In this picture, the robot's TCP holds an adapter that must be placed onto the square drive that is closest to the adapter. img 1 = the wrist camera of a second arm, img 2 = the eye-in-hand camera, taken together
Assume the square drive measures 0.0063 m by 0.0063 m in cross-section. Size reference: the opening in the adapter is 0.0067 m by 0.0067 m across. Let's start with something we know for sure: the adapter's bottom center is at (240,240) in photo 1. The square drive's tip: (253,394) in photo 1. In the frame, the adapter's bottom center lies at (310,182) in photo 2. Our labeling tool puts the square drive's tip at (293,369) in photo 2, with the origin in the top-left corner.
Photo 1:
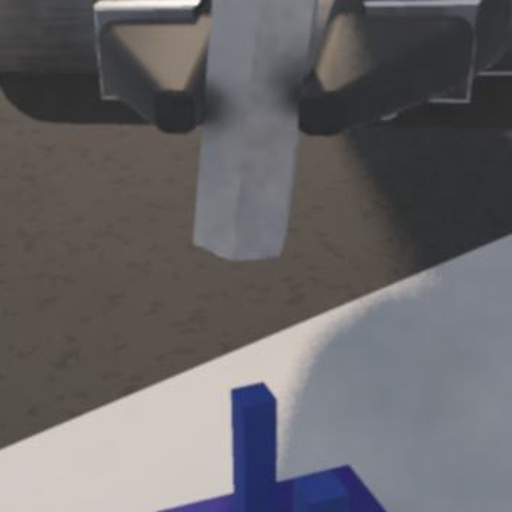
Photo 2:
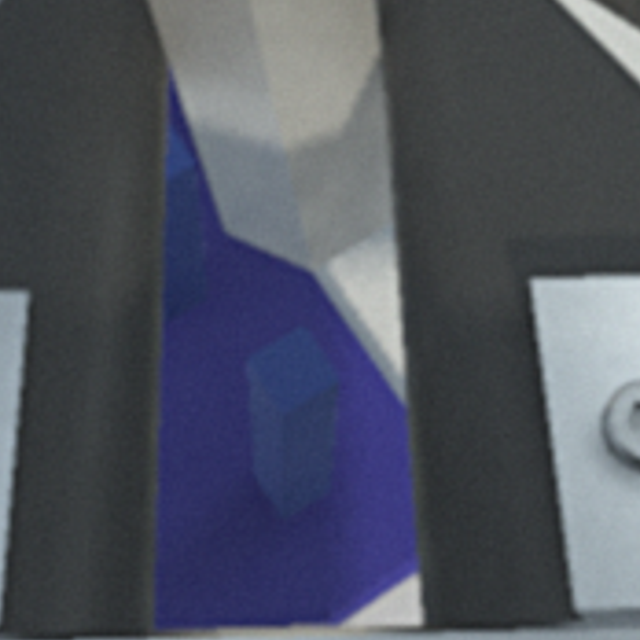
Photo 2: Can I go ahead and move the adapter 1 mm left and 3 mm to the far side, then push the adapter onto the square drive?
Not yet. That move goes the wrong way. Swing the adapter's back end 7° right, pivoting on its bottom. Twist it 31° counterclockwise, as seen from its back end. Shift the adapter 1 mm left and 3 mm to the near side. Then push it straight on.
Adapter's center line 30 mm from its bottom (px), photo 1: (261,40)
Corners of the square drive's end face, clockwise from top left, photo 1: (229,388), (263,381), (278,400), (243,408)
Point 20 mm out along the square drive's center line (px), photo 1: (252,290)
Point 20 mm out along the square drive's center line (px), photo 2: (294,276)
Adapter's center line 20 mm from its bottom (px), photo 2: (278,35)
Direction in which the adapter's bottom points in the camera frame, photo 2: [0.12, 0.59, 0.80]
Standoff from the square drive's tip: 30 mm
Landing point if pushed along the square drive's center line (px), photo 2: (306,338)
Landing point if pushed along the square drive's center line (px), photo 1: (243,403)
